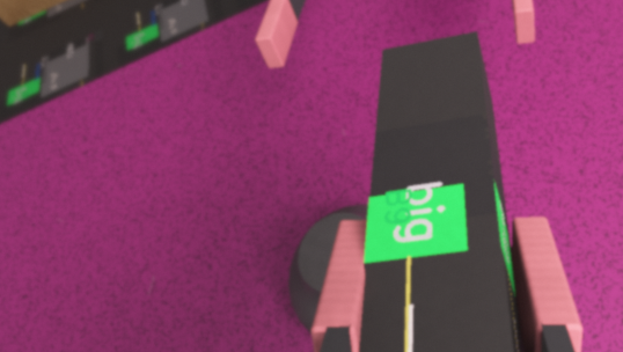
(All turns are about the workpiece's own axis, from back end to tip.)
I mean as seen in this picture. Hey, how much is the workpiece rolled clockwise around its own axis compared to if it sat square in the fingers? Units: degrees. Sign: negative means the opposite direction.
-11.3
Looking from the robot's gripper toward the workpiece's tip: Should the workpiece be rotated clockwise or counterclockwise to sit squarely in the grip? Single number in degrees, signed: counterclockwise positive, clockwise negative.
-11.3
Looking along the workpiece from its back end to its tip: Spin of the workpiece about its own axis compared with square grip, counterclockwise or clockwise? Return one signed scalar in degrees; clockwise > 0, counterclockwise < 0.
-11.3
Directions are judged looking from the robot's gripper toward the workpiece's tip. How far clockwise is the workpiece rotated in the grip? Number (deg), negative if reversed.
-11.3
